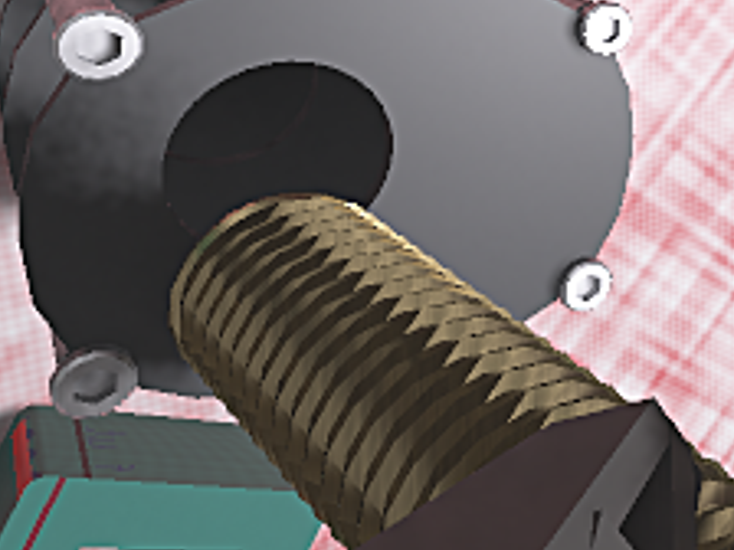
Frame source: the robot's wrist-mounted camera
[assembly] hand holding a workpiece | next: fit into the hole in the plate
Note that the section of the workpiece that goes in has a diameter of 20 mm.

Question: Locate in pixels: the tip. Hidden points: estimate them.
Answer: (279, 281)
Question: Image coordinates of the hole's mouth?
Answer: (284, 159)
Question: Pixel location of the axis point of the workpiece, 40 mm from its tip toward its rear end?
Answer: (475, 460)
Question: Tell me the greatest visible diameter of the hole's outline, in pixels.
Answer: 236 px
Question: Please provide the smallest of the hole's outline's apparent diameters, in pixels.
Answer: 189 px
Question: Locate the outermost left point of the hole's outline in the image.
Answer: (163, 187)
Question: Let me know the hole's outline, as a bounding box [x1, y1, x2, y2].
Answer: [162, 61, 392, 257]
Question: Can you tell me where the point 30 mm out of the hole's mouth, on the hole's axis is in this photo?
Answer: (368, 266)
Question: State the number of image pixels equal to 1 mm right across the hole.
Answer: 11.3
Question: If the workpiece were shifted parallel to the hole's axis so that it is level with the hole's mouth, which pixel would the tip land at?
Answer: (271, 268)
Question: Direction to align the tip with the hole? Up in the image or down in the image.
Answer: up
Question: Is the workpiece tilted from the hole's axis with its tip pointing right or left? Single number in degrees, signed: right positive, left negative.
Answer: -7.8
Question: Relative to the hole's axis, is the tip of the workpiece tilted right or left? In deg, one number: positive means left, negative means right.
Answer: 7.8
